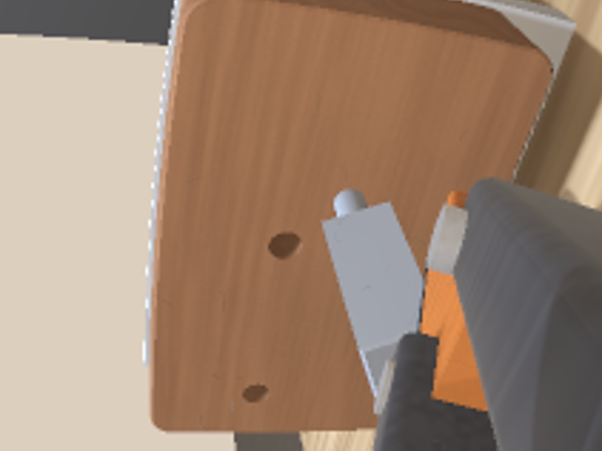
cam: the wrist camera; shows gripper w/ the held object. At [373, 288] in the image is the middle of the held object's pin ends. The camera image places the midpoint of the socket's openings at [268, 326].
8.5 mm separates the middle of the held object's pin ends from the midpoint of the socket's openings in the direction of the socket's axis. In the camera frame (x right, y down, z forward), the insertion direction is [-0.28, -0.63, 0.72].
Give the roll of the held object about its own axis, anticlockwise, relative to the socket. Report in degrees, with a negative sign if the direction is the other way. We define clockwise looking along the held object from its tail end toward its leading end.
26

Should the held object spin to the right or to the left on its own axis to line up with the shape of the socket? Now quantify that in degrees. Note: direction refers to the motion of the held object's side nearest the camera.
26° right

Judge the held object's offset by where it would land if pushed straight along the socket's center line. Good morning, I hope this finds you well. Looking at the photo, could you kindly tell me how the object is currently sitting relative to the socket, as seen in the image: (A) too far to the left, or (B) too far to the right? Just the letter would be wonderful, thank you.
B

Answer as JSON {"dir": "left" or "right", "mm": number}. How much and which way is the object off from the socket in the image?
{"dir": "right", "mm": 18.8}

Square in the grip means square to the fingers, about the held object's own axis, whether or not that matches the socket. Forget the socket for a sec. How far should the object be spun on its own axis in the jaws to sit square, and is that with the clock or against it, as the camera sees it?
26 degrees with the clock

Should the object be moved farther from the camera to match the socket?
Yes

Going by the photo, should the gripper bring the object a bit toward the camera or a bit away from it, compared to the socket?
A bit away from the camera, 11.0 mm.
